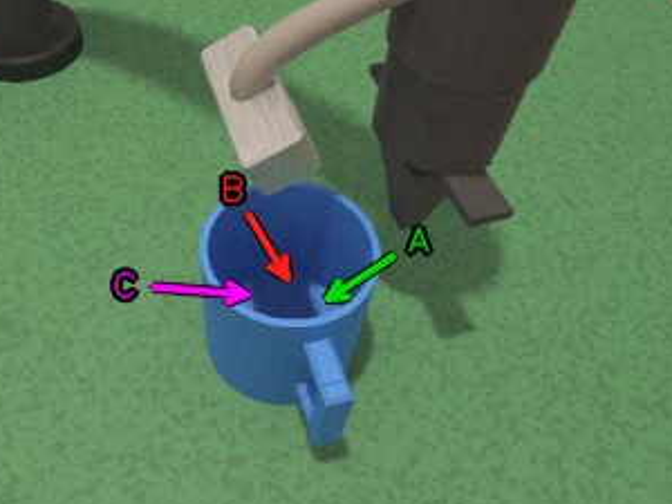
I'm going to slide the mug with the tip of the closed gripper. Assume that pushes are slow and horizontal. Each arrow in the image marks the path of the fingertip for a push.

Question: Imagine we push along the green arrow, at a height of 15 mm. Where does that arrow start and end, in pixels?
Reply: From (392, 256) to (328, 298)

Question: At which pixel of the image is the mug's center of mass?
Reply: (287, 310)

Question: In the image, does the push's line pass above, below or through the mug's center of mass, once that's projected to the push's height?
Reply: Through it

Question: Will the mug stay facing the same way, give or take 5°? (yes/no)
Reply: yes
